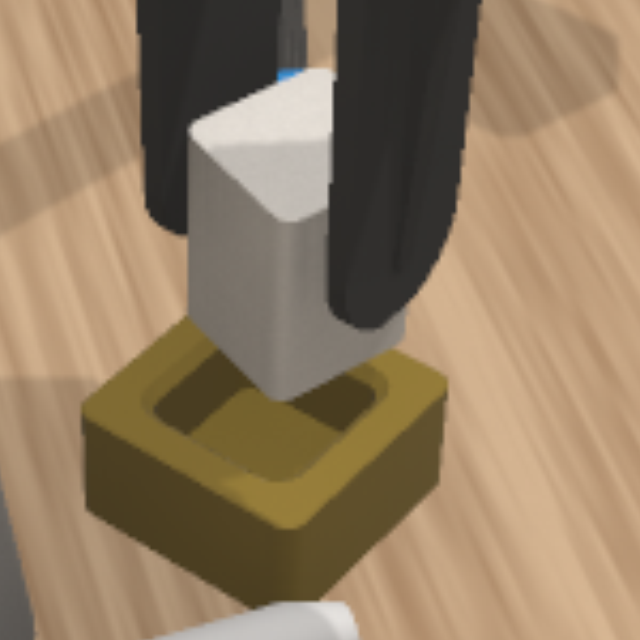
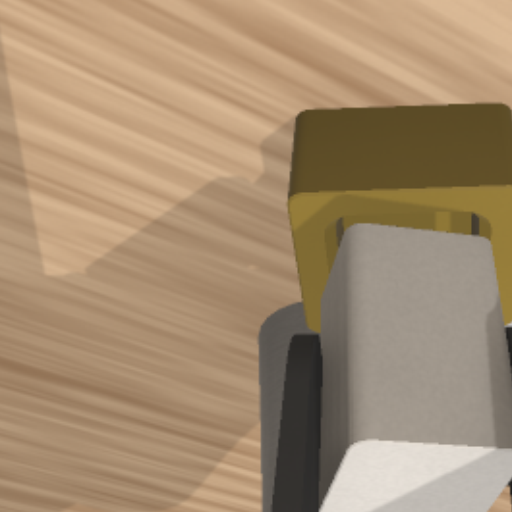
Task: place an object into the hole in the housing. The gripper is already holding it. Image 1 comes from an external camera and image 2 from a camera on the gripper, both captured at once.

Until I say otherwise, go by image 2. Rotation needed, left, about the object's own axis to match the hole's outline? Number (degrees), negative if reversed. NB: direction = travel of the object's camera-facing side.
16.2
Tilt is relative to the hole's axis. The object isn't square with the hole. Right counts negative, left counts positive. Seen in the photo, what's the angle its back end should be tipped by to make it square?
2.0°
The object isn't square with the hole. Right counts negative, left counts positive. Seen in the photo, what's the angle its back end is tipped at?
-2.0°
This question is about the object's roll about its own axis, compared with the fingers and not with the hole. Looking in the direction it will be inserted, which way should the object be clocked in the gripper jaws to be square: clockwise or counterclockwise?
Counterclockwise
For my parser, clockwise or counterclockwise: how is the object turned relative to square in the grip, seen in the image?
clockwise
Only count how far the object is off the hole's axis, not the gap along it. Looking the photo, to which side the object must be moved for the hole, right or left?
Right
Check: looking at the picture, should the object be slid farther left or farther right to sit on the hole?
Farther right
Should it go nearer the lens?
No
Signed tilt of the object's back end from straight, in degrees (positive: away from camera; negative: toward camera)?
+1.8°
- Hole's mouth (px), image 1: [265, 393]
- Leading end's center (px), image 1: [294, 323]
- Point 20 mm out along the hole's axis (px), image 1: [268, 280]
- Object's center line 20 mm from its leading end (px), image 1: [301, 211]
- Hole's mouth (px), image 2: [409, 266]
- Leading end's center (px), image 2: [403, 273]
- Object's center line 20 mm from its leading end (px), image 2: [412, 398]
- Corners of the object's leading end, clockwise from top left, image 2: [348, 219], [495, 237], [452, 320], [317, 307]
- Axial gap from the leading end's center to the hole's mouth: 0.69 cm
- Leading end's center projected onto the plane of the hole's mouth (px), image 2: [402, 237]
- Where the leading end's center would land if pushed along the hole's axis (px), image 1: [293, 361]
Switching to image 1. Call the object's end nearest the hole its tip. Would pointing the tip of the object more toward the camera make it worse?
No
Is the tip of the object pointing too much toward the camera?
No
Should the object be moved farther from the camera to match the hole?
No
